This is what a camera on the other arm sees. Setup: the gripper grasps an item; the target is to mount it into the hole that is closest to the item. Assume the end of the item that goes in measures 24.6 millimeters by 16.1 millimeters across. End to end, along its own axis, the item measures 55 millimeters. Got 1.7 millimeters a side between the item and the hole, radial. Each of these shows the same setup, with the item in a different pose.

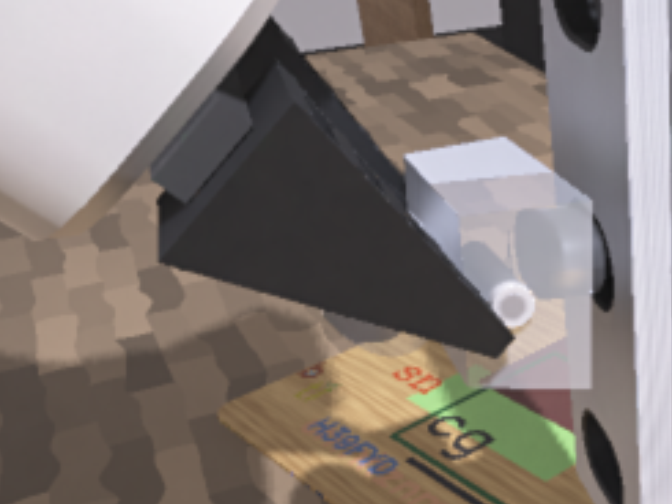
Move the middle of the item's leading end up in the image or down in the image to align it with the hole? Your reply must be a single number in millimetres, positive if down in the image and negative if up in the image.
1.2
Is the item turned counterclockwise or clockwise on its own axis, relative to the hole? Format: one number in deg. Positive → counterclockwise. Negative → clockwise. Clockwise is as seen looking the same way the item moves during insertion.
6

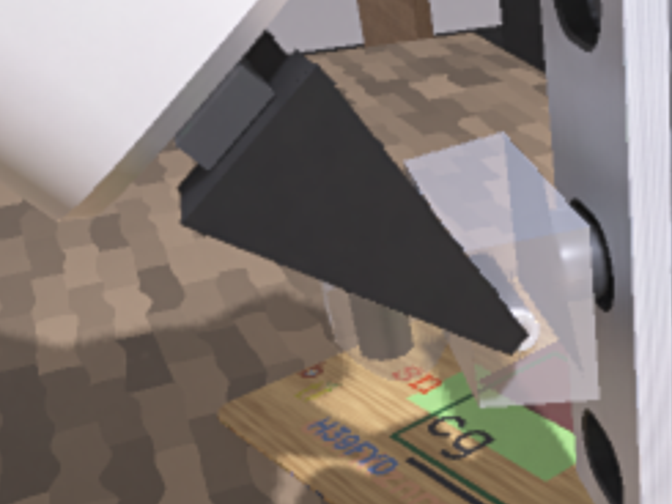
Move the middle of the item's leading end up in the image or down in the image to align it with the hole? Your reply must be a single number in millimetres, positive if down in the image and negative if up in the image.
0.9
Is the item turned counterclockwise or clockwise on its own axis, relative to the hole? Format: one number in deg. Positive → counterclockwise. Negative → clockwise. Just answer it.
0

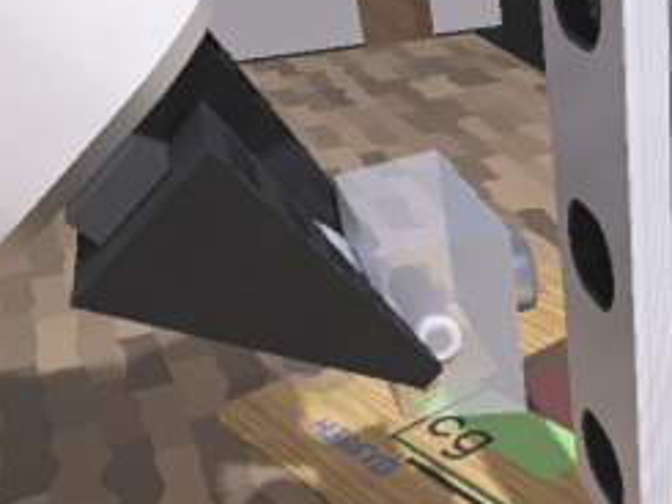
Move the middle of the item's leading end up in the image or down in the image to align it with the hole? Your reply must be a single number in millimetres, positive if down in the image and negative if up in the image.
0.7
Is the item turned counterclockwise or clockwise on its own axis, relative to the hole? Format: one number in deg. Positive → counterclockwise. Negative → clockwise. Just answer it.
3

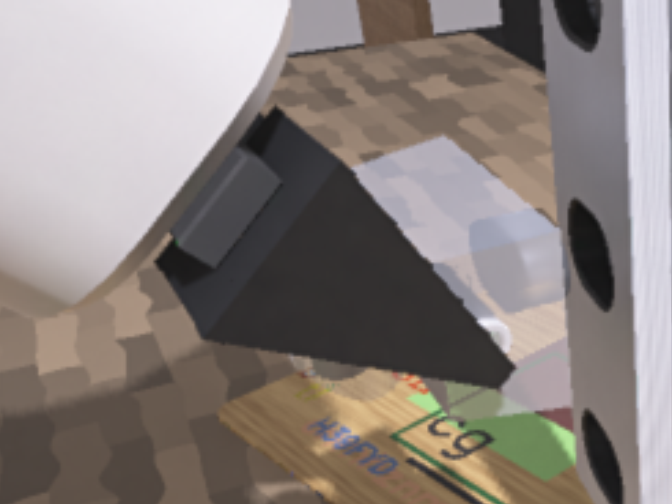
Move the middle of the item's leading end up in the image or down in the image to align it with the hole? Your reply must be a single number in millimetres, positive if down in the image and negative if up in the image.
1.9
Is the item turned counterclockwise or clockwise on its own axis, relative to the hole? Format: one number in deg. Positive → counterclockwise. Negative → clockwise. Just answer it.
-1

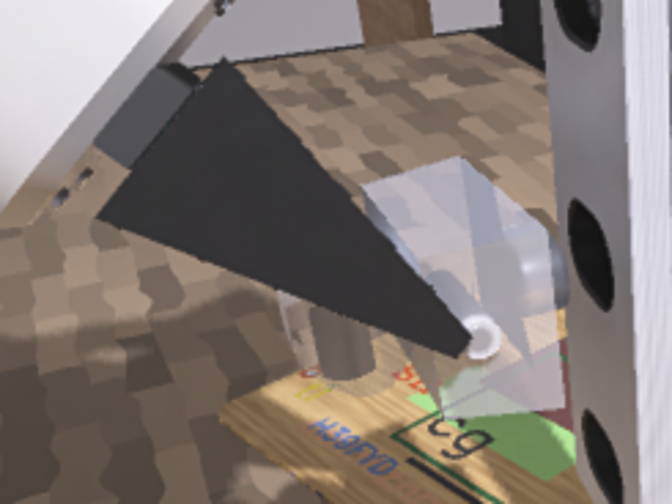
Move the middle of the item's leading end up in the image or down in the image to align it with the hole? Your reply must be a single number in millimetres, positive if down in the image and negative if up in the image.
-0.6
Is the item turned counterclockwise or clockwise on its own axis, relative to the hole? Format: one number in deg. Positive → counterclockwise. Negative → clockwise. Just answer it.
4

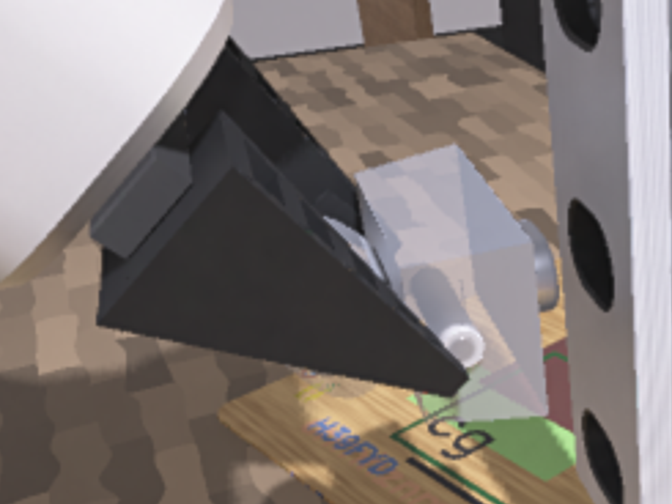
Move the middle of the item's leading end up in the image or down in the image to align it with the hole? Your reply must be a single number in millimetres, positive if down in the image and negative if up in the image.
0.0
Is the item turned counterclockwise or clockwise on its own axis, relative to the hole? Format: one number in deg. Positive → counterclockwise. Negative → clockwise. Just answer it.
0

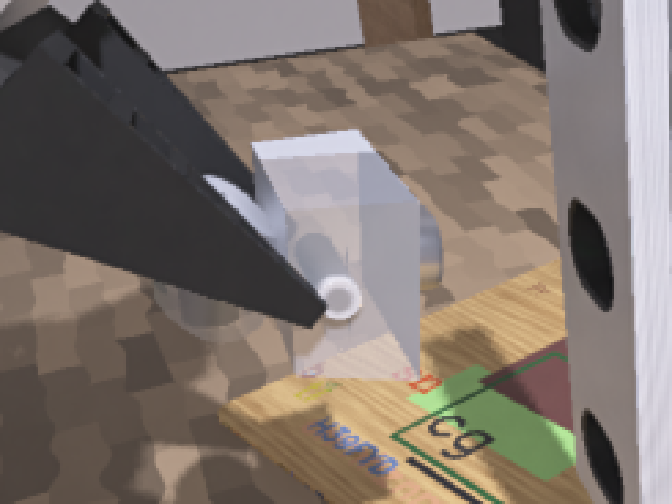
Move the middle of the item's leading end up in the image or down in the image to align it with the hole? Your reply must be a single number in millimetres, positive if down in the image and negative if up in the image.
8.1
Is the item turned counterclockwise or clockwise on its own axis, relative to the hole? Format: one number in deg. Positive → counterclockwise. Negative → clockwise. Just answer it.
4

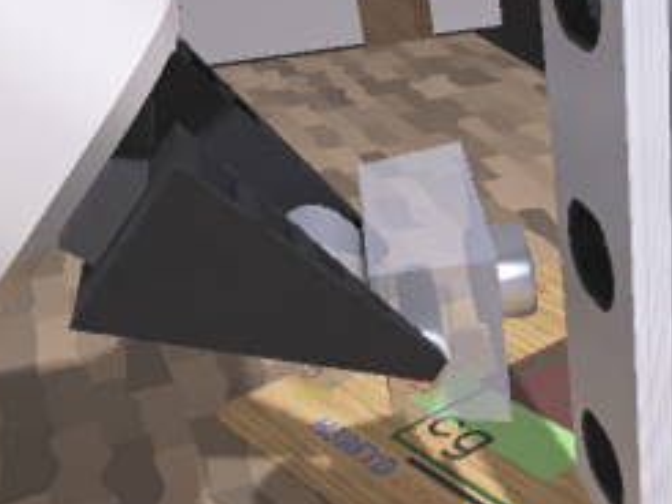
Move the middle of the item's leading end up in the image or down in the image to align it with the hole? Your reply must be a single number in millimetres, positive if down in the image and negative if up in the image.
-0.5
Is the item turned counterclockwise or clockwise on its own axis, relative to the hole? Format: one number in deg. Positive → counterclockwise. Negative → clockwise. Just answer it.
-4
